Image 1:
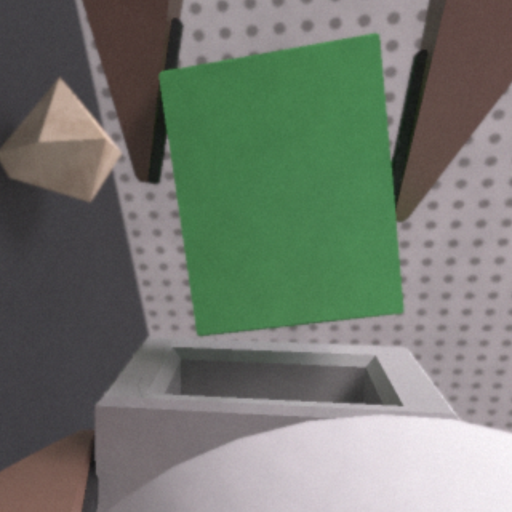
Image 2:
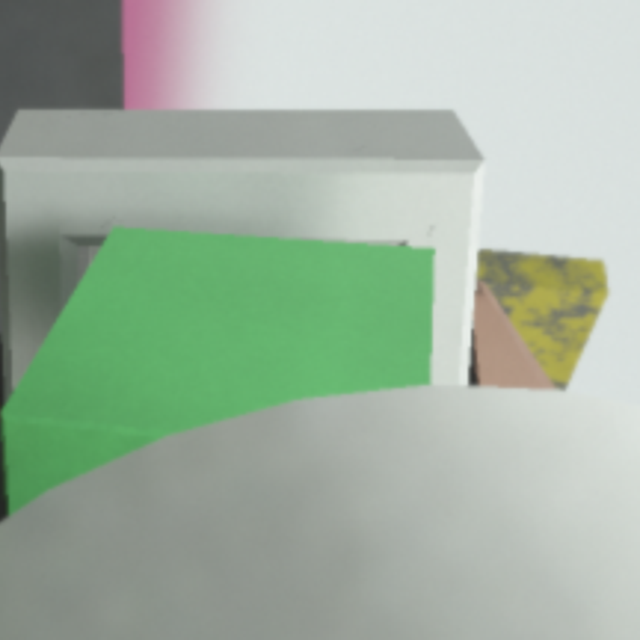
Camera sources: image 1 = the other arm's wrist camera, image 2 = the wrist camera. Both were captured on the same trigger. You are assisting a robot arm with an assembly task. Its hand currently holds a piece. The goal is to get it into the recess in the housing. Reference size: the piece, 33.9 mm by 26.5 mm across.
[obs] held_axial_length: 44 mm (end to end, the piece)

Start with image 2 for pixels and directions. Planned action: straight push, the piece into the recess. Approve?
Not yet. Tilt the piece's rear end 9° to the right, pivoting on its leading end. Shift the piece 4 mm to the left and 7 mm away from the viewer. Then guide it straight in.
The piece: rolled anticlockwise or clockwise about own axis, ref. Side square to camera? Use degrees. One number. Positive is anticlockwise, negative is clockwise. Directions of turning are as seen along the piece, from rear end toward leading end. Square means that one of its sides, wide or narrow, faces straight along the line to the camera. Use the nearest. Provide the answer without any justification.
12
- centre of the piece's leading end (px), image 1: (295, 309)
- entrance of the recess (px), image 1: (272, 372)
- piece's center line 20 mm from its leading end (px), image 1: (282, 199)
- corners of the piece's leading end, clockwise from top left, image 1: (211, 305), (379, 285), (401, 313), (199, 336)
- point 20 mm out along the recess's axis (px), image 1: (276, 259)
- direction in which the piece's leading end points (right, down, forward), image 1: [0.15, 0.97, 0.20]
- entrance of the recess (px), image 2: (228, 365)
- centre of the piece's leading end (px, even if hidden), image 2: (266, 347)
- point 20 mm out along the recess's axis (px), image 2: (231, 446)
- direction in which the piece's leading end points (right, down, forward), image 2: [0.29, -0.35, 0.89]
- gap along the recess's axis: 10 mm
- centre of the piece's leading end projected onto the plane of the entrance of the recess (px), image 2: (263, 310)
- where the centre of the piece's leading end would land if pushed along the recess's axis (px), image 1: (293, 363)
